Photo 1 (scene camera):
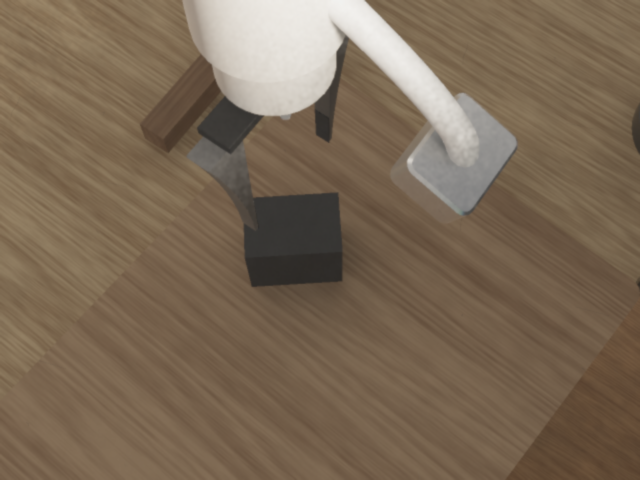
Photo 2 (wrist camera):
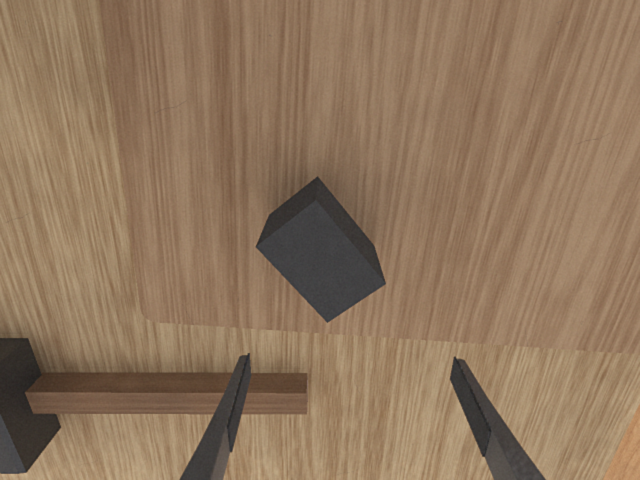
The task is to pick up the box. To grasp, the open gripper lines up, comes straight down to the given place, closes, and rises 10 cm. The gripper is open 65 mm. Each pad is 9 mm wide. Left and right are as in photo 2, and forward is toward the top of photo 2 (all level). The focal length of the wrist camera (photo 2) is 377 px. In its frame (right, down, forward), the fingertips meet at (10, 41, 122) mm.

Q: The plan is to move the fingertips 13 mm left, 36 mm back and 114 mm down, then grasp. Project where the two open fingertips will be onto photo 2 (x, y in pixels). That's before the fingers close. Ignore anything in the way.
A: (266, 285) and (367, 287)

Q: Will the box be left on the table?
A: Yes

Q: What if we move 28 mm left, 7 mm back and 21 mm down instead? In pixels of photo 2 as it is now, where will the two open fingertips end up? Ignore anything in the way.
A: (188, 340) and (358, 343)

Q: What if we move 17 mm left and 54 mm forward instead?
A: (173, 202) and (416, 206)

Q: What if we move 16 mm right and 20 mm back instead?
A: (299, 410) and (489, 414)

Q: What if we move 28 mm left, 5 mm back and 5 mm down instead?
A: (173, 364) and (362, 367)

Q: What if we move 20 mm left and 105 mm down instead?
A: (248, 239) and (359, 240)

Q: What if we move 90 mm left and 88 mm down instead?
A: (113, 251) and (233, 253)

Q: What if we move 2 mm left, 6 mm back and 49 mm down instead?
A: (267, 300) and (411, 302)

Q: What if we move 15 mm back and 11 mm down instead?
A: (258, 376) and (436, 379)
